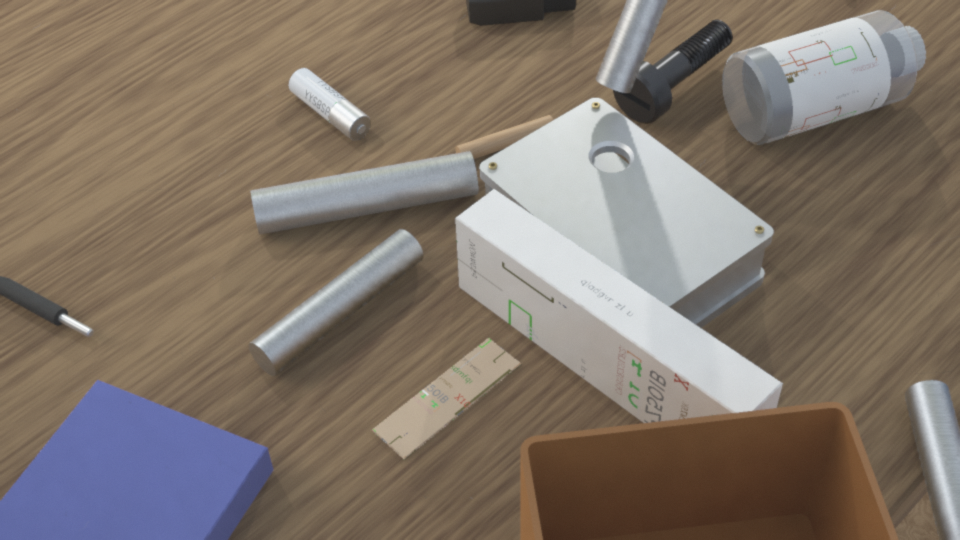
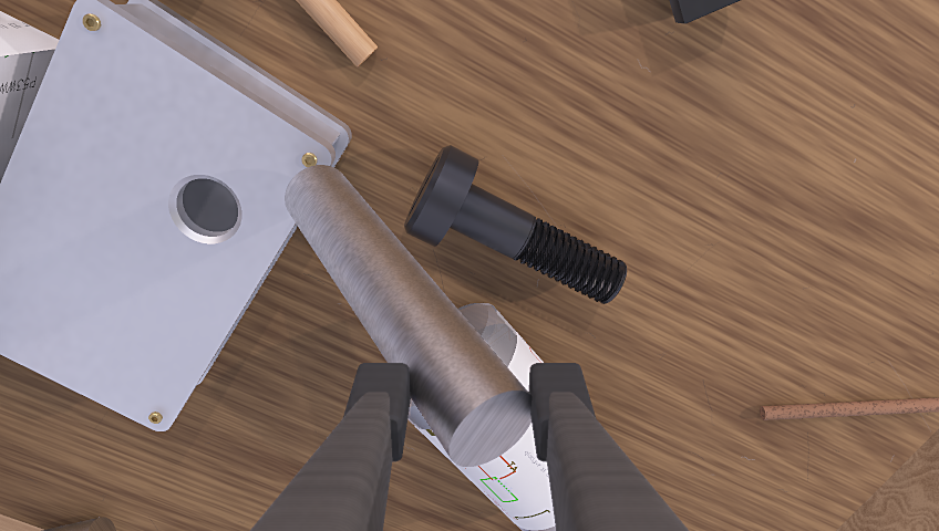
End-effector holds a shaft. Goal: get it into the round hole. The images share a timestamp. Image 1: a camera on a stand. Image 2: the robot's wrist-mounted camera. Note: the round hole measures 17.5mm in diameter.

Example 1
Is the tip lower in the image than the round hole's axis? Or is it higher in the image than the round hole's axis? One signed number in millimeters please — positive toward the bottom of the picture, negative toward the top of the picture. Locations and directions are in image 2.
-7.8
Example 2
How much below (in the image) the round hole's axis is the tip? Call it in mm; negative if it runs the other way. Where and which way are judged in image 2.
-7.8
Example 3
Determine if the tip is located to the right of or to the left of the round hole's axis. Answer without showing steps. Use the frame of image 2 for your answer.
Right
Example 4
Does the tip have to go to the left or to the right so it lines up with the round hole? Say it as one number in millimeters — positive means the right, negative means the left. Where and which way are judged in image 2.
-34.9
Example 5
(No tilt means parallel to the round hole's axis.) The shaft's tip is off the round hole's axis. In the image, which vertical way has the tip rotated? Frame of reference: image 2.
Up
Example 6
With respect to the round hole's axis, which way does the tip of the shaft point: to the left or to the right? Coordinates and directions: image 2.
Left
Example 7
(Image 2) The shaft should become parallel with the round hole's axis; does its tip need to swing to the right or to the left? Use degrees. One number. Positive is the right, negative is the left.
+30
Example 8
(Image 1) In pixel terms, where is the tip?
(612, 85)
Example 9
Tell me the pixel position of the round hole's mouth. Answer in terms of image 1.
(611, 156)
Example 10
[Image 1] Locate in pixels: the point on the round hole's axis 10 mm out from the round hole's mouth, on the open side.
(612, 140)
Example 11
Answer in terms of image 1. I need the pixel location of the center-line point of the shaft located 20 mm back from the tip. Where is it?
(629, 45)
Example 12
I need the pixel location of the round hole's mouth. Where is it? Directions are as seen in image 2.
(205, 209)
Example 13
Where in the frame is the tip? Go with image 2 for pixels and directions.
(317, 195)
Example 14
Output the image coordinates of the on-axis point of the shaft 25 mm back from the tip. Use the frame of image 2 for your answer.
(353, 243)
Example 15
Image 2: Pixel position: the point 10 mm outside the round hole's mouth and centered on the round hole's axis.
(191, 221)
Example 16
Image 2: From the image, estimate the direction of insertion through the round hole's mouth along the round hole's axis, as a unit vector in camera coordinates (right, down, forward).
[0.00, -0.39, 0.92]
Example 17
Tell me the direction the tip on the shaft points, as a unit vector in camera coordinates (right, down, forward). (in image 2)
[-0.50, -0.53, 0.68]
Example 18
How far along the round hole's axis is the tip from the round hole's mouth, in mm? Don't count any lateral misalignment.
11.2 mm
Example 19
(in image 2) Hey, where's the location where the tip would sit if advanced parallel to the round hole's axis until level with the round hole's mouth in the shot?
(326, 183)
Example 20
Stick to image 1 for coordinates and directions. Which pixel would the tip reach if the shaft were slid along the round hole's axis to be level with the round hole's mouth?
(611, 103)
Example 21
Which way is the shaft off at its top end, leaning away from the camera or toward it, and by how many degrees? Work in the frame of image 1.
Away from the camera, 29°
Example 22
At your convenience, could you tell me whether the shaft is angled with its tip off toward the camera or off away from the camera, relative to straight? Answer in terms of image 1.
Toward
